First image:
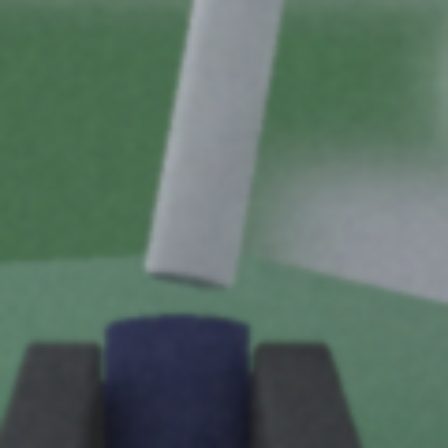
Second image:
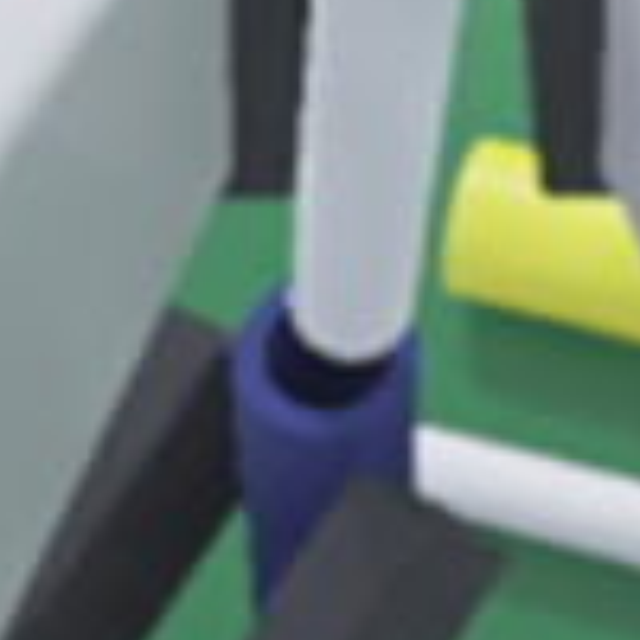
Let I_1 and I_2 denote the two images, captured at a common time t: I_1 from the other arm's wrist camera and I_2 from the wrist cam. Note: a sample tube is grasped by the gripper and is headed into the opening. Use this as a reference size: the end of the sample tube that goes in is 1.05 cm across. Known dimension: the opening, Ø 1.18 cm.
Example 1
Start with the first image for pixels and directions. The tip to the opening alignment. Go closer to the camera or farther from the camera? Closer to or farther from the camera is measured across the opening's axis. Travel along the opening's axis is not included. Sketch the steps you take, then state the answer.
The first image: tip at [188, 281], opening at [177, 328]
The second image: tip at [351, 303], opening at [327, 352]
Let g be the gap along the axis, d the offset away from the first image's camera, and s the offset to the right in the first image
s ≈ 1.2 mm
In the first image it looks 5.6 mm out along the axis: 0.98 g - 0.19 d = 5.6
In the second image it looks 2.3 mm across the axis (right is positive): 0.72 d + 0.69 s = 2.3
Solving: g = 6.1 mm, d = 2.0 mm
Answer: Closer
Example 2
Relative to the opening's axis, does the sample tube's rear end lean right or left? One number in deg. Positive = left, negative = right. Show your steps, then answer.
Tip at [188, 281]
30 mm back along its center line: [232, 38]
If it were straight, that would be at [188, 42]
The difference has a component of 43.6 px right
At about 8.23 px/mm, that's 43.6 / 8.23 = 5.3 mm
Its rear end leans asin(5.3 / 30) = 10° that way, so its tip points left
Answer: -10
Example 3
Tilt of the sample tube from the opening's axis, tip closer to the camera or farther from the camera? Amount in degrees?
5° farther
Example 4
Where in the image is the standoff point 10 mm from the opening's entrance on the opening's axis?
[177, 244]
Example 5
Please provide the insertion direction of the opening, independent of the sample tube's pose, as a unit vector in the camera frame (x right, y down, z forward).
[0.00, 0.97, -0.22]
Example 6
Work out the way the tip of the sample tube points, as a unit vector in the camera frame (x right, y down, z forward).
[-0.18, 0.98, -0.13]
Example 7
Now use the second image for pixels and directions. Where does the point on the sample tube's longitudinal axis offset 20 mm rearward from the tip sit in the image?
[364, 191]
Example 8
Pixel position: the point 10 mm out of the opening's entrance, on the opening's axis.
[324, 281]
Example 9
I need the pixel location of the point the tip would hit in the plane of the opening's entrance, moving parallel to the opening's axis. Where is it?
[352, 345]
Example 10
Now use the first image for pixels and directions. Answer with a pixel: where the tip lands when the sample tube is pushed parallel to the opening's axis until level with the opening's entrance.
[188, 331]
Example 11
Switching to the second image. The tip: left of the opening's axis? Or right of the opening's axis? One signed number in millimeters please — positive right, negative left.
2.3
